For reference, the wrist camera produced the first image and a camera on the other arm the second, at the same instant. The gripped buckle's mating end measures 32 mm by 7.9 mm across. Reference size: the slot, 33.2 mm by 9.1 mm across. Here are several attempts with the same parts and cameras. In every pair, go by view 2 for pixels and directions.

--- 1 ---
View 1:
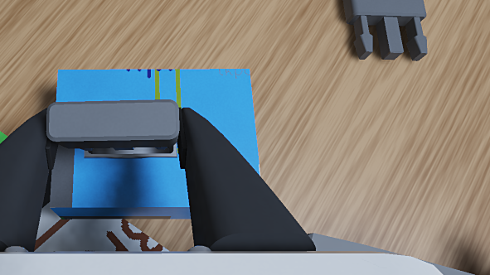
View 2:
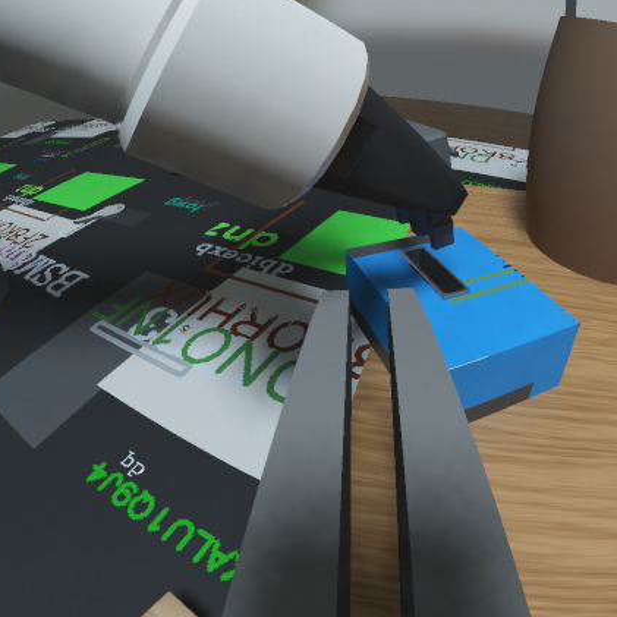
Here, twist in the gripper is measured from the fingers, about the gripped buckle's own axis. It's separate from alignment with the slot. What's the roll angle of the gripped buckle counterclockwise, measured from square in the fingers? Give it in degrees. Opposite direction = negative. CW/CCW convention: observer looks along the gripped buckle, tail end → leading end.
0
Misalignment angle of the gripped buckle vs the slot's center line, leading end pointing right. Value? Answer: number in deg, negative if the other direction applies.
11
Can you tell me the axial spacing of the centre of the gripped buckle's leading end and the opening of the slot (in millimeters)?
16

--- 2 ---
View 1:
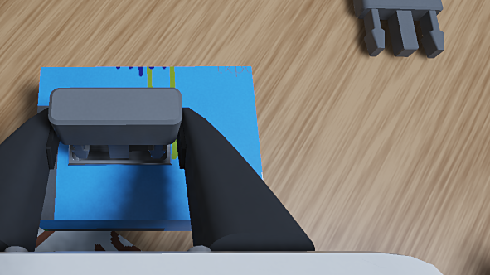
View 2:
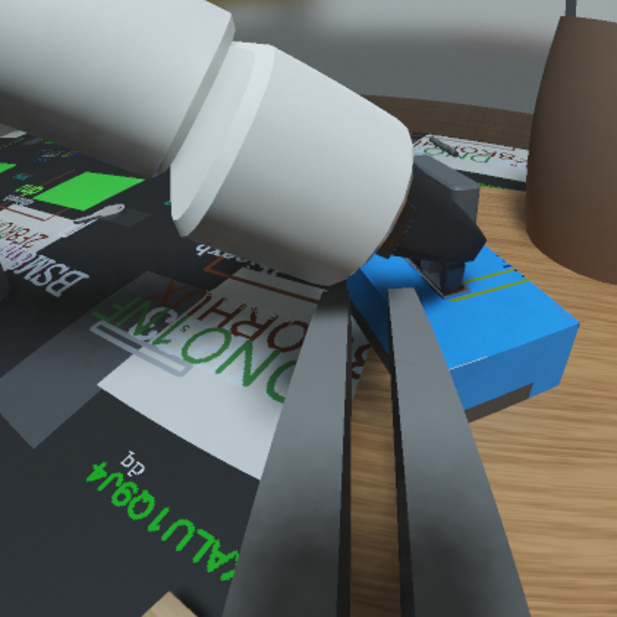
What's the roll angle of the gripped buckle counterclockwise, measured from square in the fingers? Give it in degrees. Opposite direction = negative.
0
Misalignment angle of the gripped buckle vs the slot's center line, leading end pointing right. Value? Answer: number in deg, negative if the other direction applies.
0
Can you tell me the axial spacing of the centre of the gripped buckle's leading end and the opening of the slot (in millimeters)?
0

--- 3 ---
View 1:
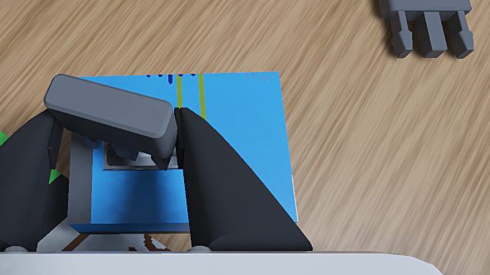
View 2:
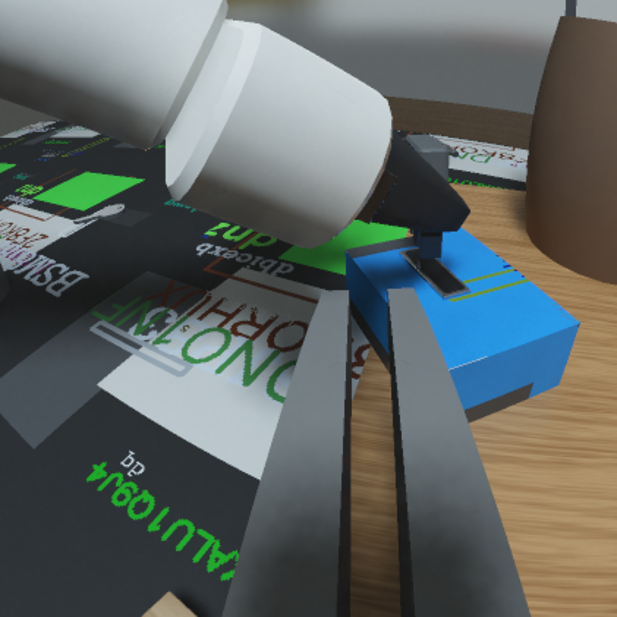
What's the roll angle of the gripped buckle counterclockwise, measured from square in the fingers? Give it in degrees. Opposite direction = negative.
-20
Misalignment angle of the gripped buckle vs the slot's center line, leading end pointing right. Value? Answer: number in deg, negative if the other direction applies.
3
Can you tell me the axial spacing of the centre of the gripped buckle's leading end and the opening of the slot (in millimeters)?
7

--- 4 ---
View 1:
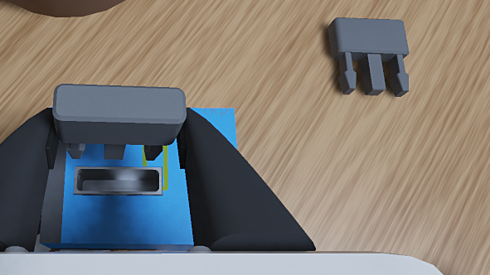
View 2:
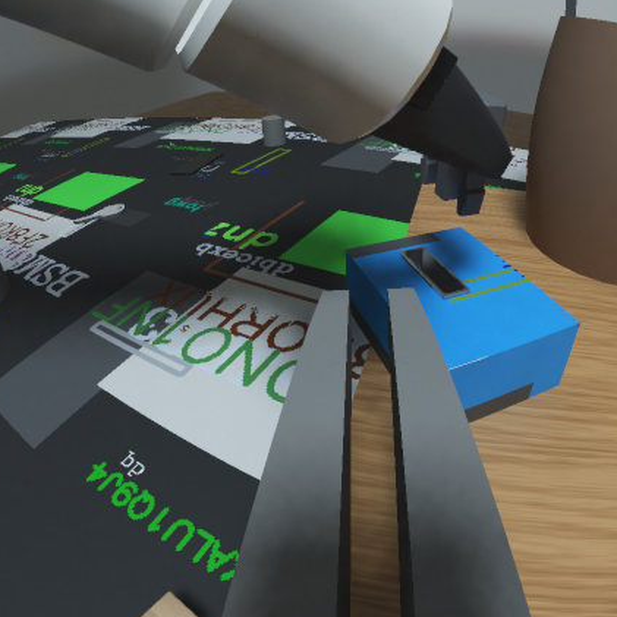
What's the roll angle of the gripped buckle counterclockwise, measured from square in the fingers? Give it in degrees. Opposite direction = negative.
0
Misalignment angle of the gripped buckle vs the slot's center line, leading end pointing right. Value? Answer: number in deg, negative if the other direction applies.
-4
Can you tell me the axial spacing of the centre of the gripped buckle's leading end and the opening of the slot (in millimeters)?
29
